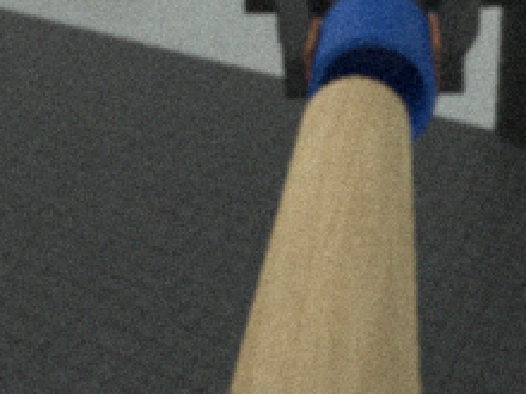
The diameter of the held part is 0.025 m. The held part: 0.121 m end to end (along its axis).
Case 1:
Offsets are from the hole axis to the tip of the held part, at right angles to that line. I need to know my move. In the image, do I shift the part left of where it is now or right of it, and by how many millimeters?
Right of it, 3 mm

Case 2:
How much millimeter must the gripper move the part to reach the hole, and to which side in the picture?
3 mm to the right

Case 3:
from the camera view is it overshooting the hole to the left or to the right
to the left

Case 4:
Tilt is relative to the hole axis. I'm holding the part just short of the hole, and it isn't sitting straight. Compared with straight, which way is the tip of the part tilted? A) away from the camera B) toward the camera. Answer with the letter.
A

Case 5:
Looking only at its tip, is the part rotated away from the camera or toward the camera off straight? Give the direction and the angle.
Away from the camera, 2.1°

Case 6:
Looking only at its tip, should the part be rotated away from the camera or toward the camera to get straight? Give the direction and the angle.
Toward the camera, 2.1°
